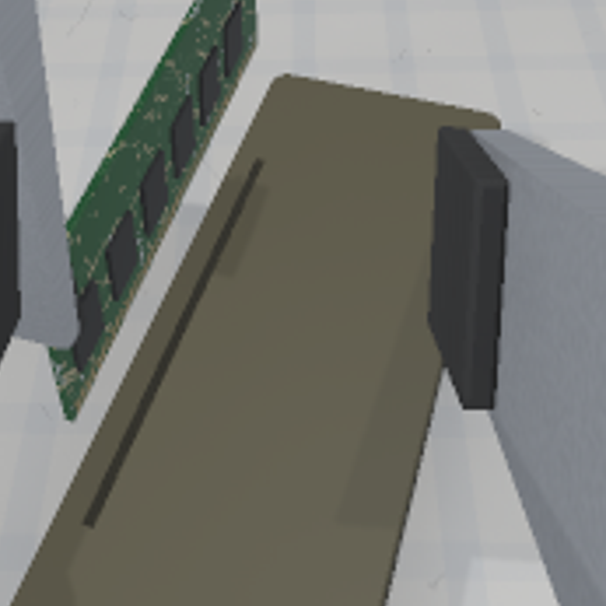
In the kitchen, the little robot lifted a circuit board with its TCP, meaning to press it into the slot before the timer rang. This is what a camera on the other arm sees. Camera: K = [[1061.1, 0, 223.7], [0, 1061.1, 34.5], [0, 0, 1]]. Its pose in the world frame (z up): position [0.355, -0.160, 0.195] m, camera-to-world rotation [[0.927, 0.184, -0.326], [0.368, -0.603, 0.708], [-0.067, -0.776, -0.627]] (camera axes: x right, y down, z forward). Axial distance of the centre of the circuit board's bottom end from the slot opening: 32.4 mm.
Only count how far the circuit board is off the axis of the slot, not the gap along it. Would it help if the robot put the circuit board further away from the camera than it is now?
No
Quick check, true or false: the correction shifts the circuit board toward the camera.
True
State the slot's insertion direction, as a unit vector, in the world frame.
[0.00, 0.00, -1.00]
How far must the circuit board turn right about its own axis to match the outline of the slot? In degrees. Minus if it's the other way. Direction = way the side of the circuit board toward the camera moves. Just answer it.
-1
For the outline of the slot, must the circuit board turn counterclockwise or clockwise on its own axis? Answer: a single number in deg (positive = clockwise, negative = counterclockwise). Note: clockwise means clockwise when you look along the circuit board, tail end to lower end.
1
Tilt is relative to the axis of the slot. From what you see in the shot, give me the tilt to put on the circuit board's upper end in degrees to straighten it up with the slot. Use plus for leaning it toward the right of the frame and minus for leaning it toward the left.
-2°
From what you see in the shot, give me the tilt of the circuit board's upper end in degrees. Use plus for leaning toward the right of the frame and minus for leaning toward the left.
2°
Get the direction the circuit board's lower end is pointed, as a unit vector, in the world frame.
[-0.06, 0.04, -1.00]
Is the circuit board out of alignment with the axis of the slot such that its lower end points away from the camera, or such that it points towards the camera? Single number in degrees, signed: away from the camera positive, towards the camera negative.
3
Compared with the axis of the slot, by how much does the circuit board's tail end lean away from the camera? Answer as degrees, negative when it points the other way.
-3
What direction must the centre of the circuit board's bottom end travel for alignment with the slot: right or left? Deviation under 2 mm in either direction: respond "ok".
ok
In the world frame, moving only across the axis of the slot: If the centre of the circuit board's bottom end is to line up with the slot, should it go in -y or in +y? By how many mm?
-y, 2.1 mm
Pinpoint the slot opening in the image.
(187, 315)
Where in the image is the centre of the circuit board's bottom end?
(176, 204)
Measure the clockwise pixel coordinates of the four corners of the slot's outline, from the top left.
(254, 163), (263, 165), (97, 519), (85, 515)
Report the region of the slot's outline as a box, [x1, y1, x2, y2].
[85, 163, 263, 519]
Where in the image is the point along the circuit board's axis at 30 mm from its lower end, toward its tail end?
(166, 95)
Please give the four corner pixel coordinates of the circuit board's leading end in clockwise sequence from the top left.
(246, 52), (253, 53), (80, 410), (72, 407)
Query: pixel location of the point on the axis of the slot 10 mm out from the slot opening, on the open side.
(183, 285)
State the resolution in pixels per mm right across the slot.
4.7
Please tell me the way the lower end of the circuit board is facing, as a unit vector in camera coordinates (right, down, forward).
[0.03, 0.74, 0.67]
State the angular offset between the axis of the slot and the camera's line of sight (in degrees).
37 degrees
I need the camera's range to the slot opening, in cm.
23.2 cm
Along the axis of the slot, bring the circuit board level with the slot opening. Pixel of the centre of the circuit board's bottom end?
(190, 307)
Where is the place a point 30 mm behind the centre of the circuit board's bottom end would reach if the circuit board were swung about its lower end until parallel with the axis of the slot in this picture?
(160, 88)
